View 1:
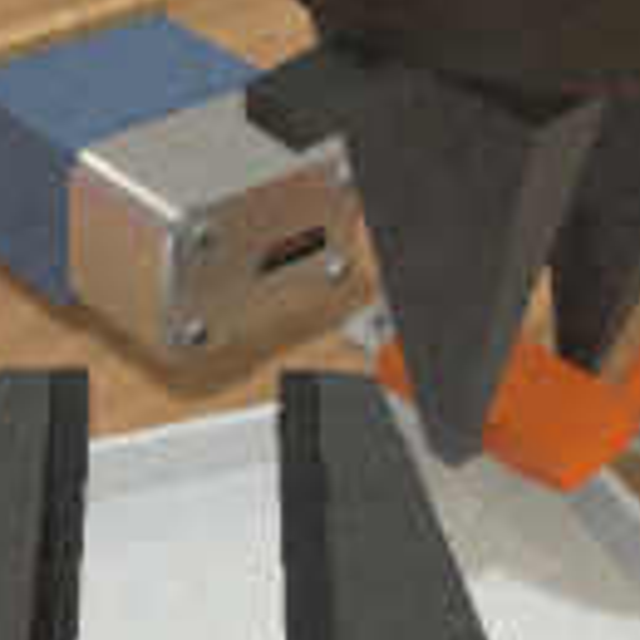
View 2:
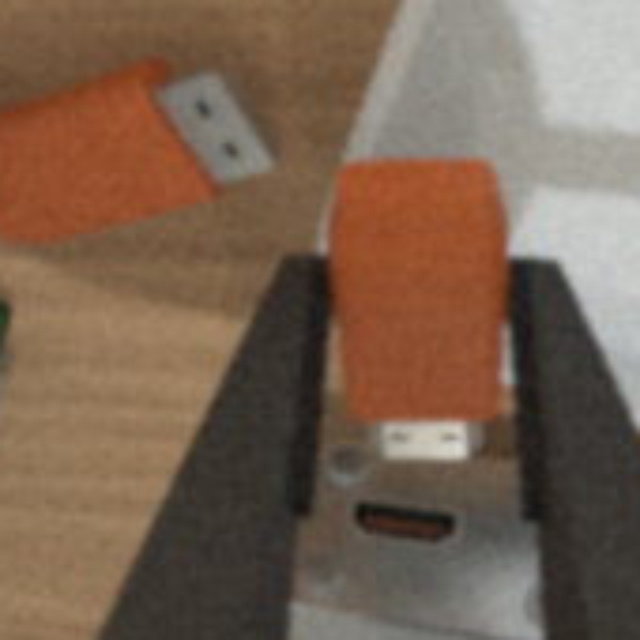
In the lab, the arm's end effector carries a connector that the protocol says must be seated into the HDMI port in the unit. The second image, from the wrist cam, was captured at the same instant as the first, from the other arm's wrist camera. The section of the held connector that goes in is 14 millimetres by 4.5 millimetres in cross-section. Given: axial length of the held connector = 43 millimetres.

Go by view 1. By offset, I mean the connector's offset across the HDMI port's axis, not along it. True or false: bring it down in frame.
False
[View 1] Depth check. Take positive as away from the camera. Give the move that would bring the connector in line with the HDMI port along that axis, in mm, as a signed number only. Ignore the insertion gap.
+3
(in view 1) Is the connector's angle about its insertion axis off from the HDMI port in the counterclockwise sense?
Yes.
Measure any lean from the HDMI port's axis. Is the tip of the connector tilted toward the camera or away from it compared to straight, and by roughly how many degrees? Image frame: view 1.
Toward the camera, 2°
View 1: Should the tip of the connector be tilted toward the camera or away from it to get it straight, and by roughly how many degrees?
Away from the camera, 2°
